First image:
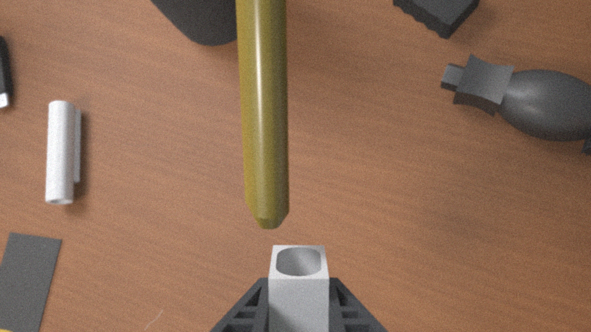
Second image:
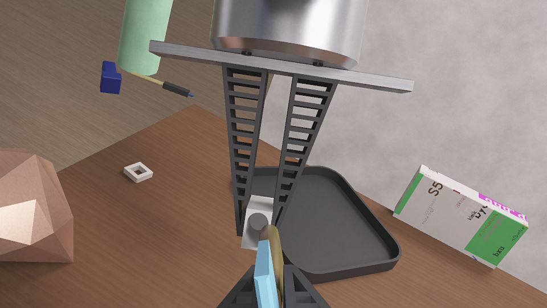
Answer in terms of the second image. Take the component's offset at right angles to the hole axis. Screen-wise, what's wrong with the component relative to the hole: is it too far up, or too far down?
It's too far down on the screen.

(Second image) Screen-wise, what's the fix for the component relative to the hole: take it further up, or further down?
Take it further up on the screen.

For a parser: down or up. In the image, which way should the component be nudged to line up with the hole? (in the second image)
up

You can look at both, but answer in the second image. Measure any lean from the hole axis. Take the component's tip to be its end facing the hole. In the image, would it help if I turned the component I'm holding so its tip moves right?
Yes

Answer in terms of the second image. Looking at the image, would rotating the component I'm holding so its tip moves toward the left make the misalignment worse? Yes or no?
Yes

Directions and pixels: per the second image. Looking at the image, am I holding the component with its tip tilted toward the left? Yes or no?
Yes

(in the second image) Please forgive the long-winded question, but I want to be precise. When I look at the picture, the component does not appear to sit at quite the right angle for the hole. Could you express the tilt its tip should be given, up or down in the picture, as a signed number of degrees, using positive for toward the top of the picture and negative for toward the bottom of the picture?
+7°

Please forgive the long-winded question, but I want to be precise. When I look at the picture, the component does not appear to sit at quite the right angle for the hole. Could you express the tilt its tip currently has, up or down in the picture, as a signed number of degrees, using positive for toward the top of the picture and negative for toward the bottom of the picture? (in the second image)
-7°

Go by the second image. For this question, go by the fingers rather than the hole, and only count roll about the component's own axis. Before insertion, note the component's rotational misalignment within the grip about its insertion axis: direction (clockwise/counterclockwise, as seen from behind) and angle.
Counterclockwise, 9°

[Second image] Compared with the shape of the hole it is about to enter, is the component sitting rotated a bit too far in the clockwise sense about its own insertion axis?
No

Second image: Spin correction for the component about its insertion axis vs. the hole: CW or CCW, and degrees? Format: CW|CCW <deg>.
CW 18

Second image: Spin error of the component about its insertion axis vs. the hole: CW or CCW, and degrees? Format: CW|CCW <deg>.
CCW 18

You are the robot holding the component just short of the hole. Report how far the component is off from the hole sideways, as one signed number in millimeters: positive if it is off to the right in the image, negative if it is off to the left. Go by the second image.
+7 mm

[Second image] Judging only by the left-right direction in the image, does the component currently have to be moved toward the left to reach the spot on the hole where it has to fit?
Yes

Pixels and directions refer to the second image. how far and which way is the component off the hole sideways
7 mm right
